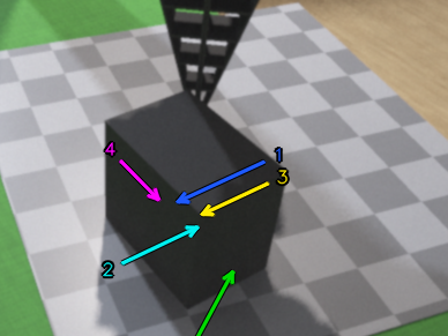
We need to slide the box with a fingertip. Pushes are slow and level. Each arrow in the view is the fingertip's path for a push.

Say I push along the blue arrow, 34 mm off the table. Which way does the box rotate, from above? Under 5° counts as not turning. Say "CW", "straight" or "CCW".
straight
